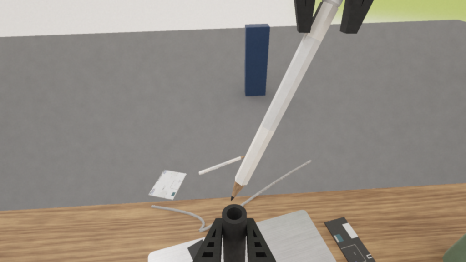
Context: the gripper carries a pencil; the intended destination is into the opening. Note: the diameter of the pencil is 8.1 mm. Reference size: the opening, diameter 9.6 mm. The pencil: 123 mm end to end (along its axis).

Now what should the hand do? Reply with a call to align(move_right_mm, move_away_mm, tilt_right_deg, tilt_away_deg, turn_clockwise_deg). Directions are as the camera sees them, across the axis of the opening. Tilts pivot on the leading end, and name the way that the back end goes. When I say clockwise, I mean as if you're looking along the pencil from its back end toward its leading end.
align(1.9, -3.2, -22, -3, 0)

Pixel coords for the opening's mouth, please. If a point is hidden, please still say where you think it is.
(234, 213)

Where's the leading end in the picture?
(231, 200)

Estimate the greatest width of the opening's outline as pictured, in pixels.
16 px

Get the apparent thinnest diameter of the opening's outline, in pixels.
12 px

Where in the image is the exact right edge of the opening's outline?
(242, 213)

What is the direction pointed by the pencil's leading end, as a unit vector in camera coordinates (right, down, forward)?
[-0.37, 0.84, 0.40]

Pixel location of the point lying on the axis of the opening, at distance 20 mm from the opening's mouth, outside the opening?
(234, 188)

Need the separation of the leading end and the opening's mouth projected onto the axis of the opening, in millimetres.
8 mm

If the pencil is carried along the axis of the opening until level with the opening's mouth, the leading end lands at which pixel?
(231, 209)

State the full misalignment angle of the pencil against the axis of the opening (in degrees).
22°
